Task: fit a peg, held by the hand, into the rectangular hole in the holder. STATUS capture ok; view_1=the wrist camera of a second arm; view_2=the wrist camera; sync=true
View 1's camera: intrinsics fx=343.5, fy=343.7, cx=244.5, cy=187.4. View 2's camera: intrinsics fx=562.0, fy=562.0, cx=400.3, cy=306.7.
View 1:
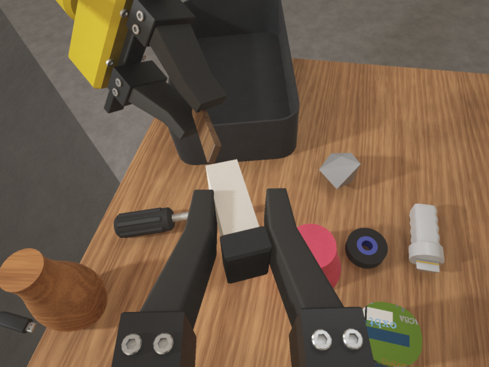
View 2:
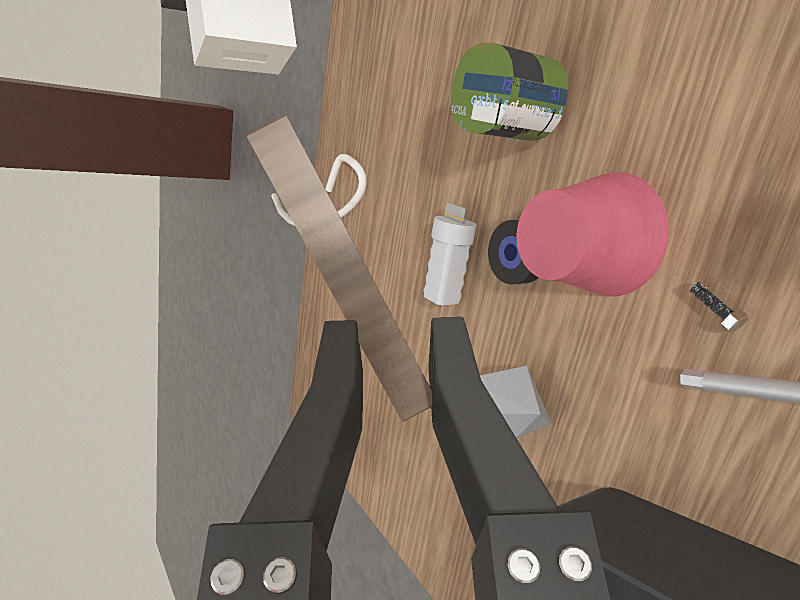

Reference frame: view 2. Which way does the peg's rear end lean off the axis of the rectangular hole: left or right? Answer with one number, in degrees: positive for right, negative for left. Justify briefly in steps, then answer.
Tip at (266, 125)
50 mm back along its center line: (377, 332)
If it were straight, that would be at (299, 363)
The difference has a component of 84.4 px right
At about 4.67 px/mm, that's 84.4 / 4.67 = 18.1 mm
Its rear end leans asin(18.1 / 50) = 21° that way, so its tip points left
=> 21
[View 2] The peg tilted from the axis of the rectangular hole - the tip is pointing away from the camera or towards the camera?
towards
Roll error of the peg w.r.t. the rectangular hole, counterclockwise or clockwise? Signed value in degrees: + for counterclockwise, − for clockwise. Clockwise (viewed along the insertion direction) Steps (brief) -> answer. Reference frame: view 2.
Across its tip, its midline runs from (248, 134) to (284, 116)
Matched to the rectangular hole, that would run from (249, 132) to (283, 119)
So it's rolled about 29° counterclockwise
=> 29
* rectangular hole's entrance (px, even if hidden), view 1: (222, 176)
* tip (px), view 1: (214, 154)
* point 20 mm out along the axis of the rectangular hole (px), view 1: (212, 141)
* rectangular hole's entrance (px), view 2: (245, 56)
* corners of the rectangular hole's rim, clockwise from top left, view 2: (223, 49), (270, 54), (265, 63), (219, 57)
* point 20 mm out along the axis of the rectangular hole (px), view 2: (257, 150)
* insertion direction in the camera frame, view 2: [-0.14, -0.99, 0.04]
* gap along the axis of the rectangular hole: 14.8 mm
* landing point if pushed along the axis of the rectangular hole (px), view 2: (257, 56)
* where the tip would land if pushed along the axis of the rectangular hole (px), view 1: (222, 180)
